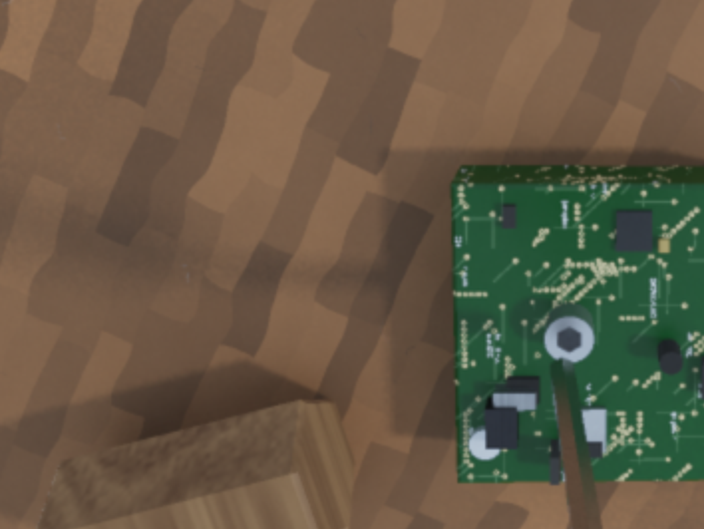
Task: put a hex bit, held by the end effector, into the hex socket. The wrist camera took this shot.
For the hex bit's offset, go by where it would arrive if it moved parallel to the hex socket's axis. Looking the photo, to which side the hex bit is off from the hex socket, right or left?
Left
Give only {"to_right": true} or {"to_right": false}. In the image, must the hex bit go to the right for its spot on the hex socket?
{"to_right": true}
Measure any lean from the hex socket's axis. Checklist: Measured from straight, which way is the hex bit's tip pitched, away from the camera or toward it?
The tip is pitched 7° toward the camera.
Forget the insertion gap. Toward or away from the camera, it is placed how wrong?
Too far away from the camera
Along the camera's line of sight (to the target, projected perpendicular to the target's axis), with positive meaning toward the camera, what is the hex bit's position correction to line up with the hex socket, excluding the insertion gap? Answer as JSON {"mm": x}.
{"mm": 2.4}
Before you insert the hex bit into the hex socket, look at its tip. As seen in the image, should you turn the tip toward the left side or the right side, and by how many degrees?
The right side, 7 degrees
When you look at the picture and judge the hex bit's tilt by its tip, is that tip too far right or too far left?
The tip is too far left.
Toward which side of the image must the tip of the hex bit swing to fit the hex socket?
Right
